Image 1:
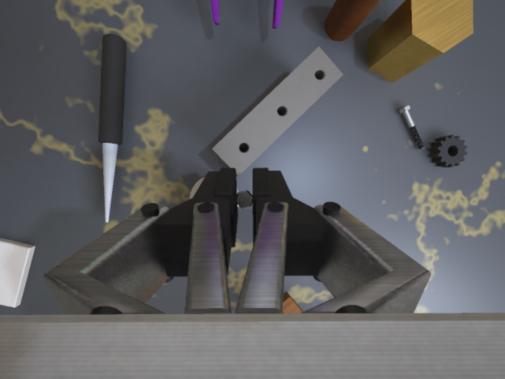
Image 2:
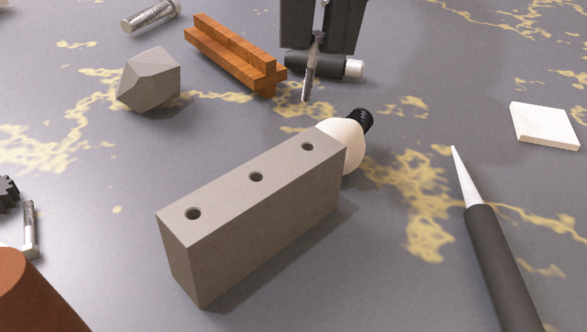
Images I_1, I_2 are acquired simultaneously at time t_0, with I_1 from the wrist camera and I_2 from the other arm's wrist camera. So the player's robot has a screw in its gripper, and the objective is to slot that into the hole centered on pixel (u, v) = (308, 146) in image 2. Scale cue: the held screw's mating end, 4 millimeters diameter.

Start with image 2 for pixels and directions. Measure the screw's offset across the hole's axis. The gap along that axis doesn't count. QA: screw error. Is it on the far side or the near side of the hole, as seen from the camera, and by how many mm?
Far side, 23.3 mm
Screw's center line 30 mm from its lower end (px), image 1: (244, 199)
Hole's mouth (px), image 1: (243, 147)
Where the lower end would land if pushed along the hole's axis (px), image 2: (304, 113)
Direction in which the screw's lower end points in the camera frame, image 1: [0.00, -0.05, 1.00]
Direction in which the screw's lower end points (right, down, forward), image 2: [-0.12, 0.76, 0.64]
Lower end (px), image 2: (305, 100)
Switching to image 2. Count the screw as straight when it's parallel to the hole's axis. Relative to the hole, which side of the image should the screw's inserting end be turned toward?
Right
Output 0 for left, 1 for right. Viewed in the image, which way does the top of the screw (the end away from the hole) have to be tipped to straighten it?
0
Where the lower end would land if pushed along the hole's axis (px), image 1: (245, 193)
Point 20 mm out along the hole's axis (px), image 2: (311, 104)
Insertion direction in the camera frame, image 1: [-0.09, -0.05, 0.99]
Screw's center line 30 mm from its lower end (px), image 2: (316, 35)
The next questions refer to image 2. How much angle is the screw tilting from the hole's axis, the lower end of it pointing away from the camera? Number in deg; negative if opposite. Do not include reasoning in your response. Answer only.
0
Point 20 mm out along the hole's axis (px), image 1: (246, 142)
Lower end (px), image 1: (246, 194)
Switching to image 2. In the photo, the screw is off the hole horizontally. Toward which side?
The left side
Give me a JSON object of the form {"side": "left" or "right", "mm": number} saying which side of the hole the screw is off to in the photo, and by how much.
{"side": "left", "mm": 2.6}
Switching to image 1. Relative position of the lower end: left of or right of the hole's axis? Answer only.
Right
